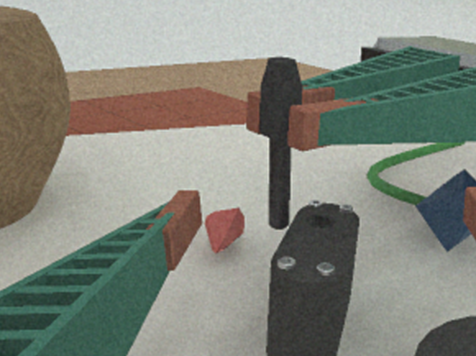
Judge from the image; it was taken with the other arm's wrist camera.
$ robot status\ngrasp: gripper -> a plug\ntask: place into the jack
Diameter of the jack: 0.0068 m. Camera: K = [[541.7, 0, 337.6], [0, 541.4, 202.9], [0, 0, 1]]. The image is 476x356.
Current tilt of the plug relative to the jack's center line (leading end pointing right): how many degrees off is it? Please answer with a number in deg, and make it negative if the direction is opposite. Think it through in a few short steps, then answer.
Leading end at (278, 226)
50 mm back along its center line: (282, 60)
If it were straight, that would be at (288, 58)
The difference has a component of 5.6 px left
At about 3.78 px/mm, that's 5.6 / 3.78 = 1.5 mm
Its top leans asin(1.5 / 50) = 2° that way, so its leading end points right
Final answer: +2
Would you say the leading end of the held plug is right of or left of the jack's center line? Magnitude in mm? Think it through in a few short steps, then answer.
Leading end at (278, 226), jack at (320, 221)
Gap along the axis ≈ 3.8 mm
Pushed straight in, it lands at (278, 237)
Its miss has a component of 41.0 px left
Scale that way ≈ 3.13 px/mm
Offset = 41.0 / 3.13 = 13.1 mm
Final answer: Left, 13.1 mm
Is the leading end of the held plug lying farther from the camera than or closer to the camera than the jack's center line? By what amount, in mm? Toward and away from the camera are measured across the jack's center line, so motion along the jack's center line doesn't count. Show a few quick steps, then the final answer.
Leading end at (278, 226), jack at (320, 221)
Gap along the axis ≈ 3.8 mm
Pushed straight in, it lands at (278, 237)
Its miss has a component of 19.3 px closer to the camera
Scale that way ≈ 1.37 px/mm
Offset = 19.3 / 1.37 = 14.1 mm
Final answer: Closer, 14.1 mm
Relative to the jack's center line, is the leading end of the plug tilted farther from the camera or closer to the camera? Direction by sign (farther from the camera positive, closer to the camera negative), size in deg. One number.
+3
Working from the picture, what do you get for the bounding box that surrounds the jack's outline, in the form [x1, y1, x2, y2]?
[310, 216, 330, 225]
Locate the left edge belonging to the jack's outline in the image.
(310, 220)
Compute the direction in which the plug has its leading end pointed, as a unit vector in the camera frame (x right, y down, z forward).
[-0.07, 0.89, 0.44]
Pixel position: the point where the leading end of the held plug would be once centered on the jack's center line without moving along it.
(321, 210)
